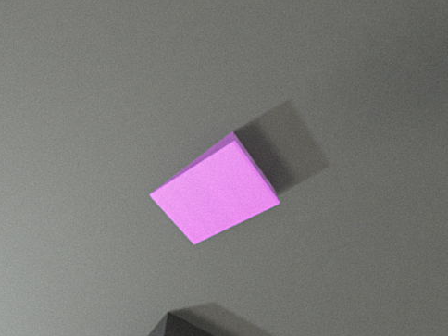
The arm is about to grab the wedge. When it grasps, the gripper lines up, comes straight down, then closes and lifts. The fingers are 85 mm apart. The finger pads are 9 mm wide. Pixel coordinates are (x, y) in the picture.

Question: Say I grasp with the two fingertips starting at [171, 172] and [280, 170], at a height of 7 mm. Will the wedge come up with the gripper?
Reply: No.
